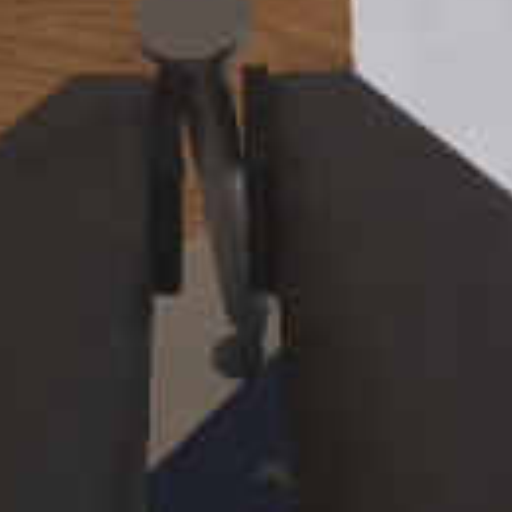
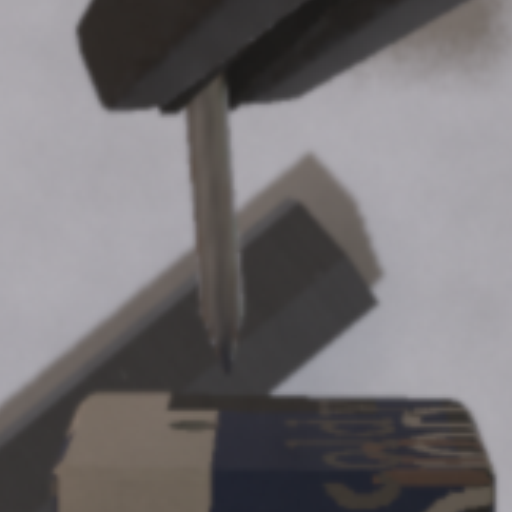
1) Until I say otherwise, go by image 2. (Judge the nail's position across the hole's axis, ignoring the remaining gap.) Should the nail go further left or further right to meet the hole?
left
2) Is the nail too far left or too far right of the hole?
right
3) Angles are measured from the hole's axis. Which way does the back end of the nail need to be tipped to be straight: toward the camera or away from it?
The back end needs to be tipped away from the camera.
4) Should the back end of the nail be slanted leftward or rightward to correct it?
It should be slanted rightward.
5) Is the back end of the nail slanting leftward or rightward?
It slants leftward.
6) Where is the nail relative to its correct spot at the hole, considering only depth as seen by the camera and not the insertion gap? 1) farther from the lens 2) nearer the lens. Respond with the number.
2
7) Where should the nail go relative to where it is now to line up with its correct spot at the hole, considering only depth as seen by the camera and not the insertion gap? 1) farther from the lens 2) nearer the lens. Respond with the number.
1
